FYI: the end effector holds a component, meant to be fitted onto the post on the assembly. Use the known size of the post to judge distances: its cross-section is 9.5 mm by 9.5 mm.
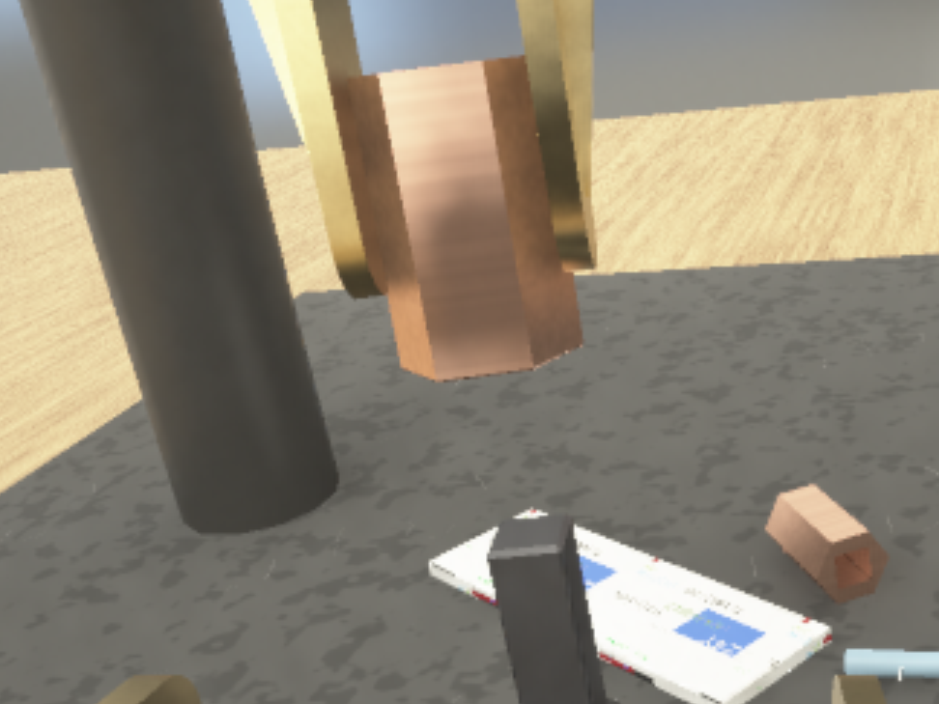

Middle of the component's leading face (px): (493,357)
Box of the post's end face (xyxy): [490, 513, 565, 550]
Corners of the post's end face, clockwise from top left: (503,519), (565,513), (556,544), (490,550)
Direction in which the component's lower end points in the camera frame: [0.12, 0.95, 0.29]
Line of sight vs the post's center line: 63.6 degrees
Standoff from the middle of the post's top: 23.3 mm
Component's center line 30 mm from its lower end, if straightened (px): (439,98)
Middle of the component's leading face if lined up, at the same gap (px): (492,357)
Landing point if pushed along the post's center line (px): (529,532)
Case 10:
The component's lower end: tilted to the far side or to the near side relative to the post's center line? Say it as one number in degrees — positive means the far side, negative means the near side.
-6.4
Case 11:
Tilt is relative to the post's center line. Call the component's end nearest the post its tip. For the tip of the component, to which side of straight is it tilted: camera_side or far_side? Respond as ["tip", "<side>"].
["tip", "camera_side"]
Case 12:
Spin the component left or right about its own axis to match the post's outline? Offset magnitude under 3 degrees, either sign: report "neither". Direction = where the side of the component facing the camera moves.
Left
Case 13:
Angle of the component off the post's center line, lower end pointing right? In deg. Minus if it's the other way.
-1.7
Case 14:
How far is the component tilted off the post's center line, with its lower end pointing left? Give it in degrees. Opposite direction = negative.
1.7
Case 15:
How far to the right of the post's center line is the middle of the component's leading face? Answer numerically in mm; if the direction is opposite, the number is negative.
0.1
